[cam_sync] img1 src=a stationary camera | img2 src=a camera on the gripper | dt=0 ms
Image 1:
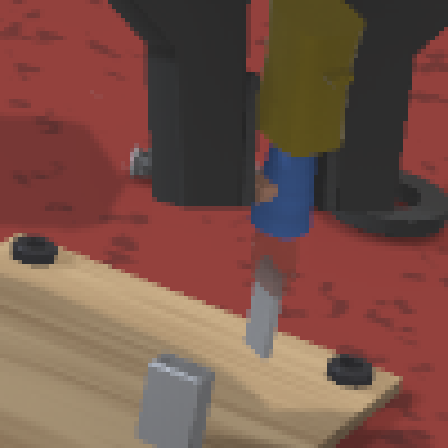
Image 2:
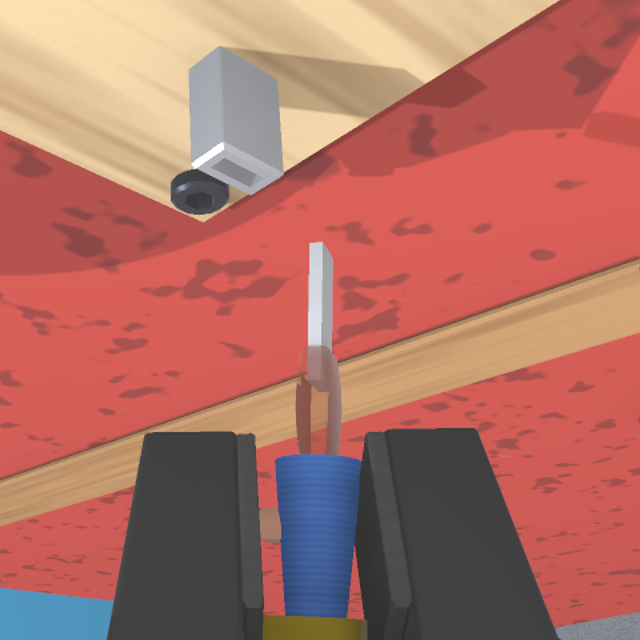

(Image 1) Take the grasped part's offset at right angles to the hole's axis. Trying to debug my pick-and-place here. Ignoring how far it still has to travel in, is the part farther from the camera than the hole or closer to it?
Closer

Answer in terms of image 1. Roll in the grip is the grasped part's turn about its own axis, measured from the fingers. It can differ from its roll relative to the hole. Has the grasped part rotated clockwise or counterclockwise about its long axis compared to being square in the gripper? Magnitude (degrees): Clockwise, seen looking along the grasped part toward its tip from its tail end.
18 degrees counterclockwise

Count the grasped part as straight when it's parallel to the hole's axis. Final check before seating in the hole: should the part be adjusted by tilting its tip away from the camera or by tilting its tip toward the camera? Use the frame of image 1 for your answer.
It should be adjusted by tilting its tip 10° toward the camera.

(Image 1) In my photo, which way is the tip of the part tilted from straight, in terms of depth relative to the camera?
Away from the camera

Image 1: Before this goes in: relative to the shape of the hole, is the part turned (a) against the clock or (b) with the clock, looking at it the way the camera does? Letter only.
b

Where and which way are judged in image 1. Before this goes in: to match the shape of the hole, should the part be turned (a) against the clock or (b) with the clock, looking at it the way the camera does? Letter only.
a

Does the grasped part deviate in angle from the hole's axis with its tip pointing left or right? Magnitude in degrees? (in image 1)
1 degree right
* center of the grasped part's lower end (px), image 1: x=257, y=350
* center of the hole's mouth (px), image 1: x=182, y=365
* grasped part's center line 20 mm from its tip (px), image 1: x=280, y=217
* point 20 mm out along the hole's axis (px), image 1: x=208, y=220
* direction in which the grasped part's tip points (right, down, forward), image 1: [-0.14, 0.90, 0.42]
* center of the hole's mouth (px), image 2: x=237, y=173
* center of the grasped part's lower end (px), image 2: x=321, y=250
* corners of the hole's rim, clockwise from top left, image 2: x=210, y=167, x=224, y=157, x=264, y=178, x=250, y=187
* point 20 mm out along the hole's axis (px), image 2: x=247, y=379
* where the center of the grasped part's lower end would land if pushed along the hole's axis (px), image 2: x=317, y=203
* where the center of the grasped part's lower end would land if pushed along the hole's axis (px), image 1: x=250, y=387
